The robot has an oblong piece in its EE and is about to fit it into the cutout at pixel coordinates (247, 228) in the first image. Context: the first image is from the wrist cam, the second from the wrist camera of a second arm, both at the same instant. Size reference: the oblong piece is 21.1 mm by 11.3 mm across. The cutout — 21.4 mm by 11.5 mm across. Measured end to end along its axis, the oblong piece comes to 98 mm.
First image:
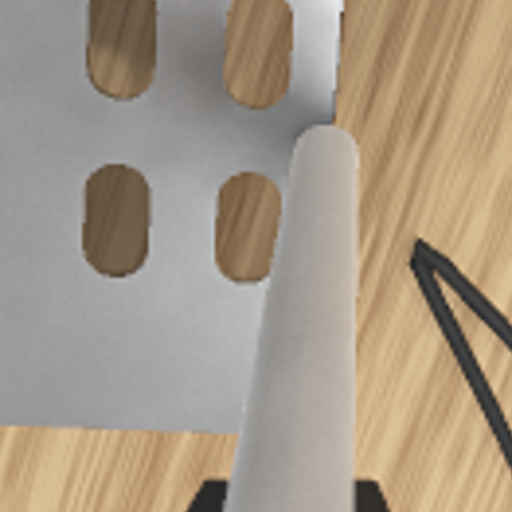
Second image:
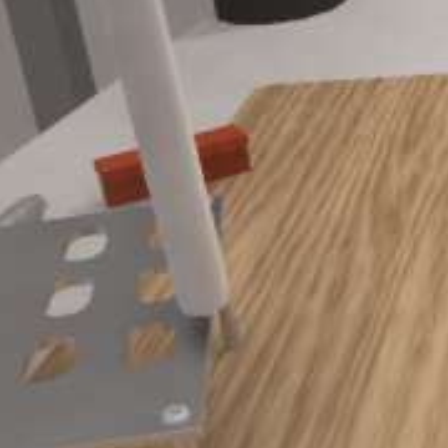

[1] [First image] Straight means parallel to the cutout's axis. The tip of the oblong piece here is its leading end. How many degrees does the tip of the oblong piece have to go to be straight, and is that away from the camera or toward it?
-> 4°, away from the camera
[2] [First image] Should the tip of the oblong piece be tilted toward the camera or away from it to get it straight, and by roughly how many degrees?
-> Away from the camera, 4°
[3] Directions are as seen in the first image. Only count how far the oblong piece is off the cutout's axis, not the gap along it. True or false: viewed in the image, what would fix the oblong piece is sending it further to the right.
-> False
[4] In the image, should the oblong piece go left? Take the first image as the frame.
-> Yes
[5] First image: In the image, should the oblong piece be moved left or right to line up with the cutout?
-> Left
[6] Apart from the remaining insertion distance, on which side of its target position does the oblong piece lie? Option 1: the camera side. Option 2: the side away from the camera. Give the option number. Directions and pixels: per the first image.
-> 1
